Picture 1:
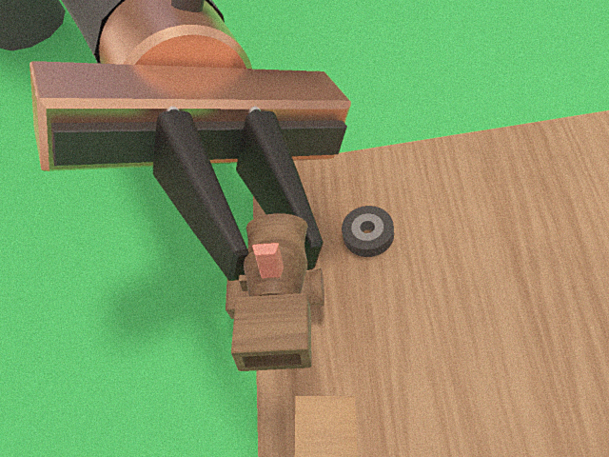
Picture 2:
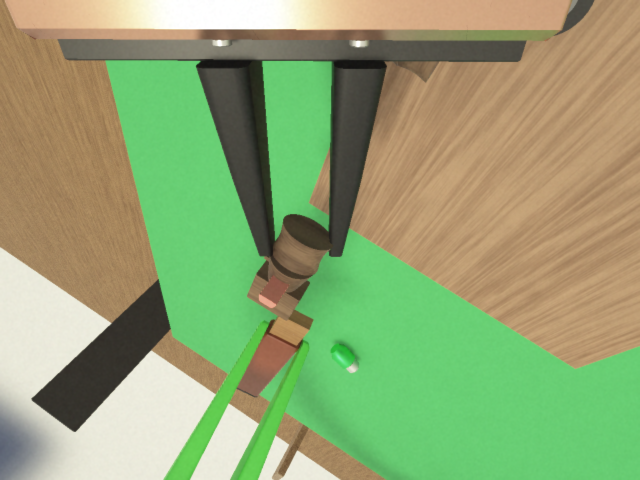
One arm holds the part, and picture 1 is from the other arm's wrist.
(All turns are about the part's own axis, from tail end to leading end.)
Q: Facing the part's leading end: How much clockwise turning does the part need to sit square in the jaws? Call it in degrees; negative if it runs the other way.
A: 23
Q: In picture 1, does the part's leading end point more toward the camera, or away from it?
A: toward
